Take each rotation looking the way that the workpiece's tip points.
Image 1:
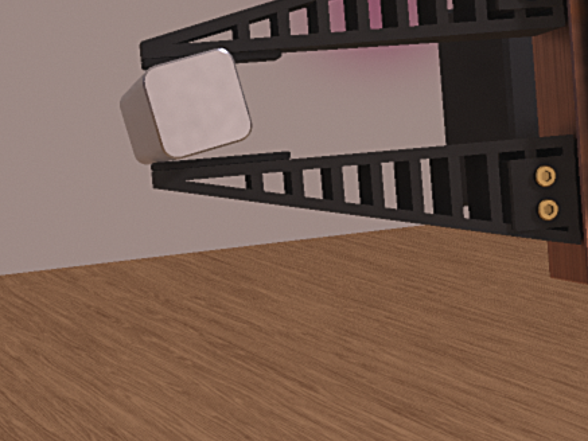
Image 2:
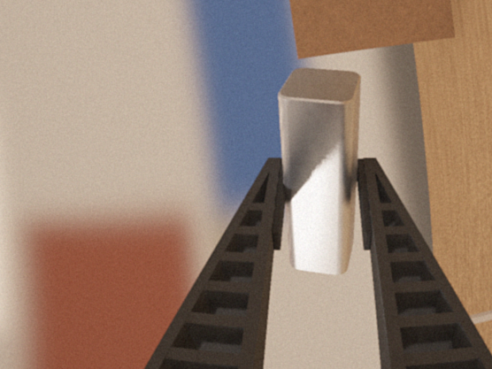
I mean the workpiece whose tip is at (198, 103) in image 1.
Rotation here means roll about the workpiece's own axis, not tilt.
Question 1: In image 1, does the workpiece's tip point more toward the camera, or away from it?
toward
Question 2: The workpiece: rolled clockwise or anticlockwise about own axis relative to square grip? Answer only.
clockwise
